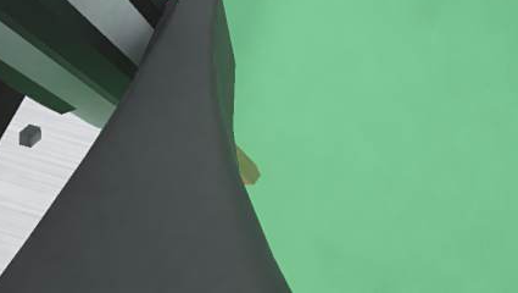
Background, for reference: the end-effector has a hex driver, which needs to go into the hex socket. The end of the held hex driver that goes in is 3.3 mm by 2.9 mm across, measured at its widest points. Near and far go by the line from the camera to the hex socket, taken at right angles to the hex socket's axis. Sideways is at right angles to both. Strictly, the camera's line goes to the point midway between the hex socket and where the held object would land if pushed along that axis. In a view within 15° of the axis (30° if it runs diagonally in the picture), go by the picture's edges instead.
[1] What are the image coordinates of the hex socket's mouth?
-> (30, 135)

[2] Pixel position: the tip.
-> (249, 175)

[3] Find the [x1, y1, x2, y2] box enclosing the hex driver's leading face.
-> [238, 165, 260, 185]

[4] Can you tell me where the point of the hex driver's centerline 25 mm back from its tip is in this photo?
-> (209, 137)

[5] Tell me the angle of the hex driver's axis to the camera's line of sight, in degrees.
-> 15.0

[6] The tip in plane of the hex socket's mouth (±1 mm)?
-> No

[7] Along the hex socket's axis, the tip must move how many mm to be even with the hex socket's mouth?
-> 3.8 mm

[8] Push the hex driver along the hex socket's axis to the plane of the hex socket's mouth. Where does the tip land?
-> (255, 179)

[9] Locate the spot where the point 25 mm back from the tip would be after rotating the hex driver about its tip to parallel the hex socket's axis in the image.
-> (204, 136)

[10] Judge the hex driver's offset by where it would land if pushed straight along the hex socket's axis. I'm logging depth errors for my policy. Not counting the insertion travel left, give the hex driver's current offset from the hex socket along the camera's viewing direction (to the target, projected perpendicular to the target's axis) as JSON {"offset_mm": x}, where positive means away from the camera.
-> {"offset_mm": -33.9}

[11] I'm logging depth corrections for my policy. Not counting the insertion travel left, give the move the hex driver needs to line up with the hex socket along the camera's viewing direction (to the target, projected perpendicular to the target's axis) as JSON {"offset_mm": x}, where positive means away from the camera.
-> {"offset_mm": 33.9}

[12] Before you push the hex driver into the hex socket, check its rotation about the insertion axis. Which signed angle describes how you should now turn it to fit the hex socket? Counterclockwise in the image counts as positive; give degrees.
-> -13.3°

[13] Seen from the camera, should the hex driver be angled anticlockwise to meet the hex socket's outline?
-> No

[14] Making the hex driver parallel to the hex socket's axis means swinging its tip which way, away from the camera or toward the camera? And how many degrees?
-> 1.4° toward

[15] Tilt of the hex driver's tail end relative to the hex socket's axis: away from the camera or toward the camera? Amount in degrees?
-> 1.4° toward
